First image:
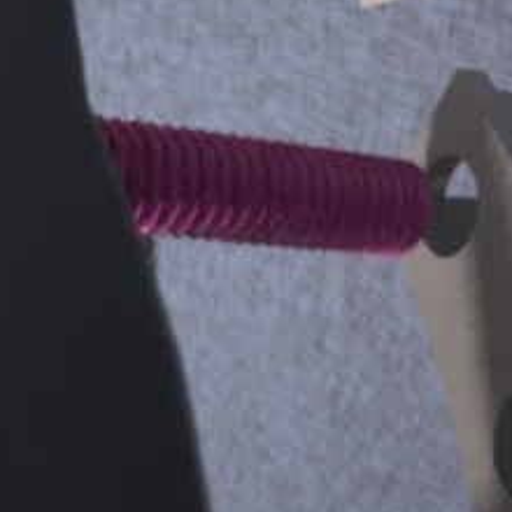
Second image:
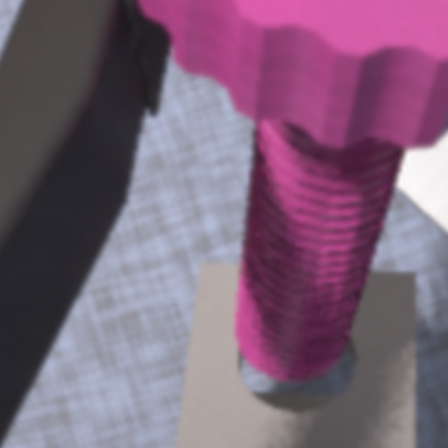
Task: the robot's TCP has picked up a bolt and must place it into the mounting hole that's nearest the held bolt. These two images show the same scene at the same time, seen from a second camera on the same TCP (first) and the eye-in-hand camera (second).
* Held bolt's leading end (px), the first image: (403, 208)
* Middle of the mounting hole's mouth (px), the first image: (446, 206)
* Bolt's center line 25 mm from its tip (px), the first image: (306, 197)
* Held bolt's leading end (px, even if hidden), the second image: (290, 332)
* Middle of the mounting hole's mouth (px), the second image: (297, 358)
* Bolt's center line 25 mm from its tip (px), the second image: (304, 267)
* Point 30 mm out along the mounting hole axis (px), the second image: (293, 284)
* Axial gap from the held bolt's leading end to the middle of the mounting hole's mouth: 11 mm
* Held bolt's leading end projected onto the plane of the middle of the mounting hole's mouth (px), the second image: (292, 358)
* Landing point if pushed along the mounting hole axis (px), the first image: (444, 209)
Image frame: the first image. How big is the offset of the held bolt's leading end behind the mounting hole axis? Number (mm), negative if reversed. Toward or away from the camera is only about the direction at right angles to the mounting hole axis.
1
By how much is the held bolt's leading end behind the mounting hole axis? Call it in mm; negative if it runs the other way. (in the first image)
1
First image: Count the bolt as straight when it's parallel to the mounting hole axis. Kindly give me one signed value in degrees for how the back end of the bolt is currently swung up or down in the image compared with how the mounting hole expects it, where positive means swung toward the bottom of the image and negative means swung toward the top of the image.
-3.5°
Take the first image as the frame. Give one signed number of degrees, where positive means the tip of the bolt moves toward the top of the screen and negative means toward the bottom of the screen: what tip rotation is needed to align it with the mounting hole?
3.5
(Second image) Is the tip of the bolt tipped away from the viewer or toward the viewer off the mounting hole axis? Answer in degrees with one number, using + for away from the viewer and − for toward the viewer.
1.2
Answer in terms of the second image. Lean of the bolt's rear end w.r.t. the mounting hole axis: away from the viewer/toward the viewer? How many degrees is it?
1.2 degrees toward
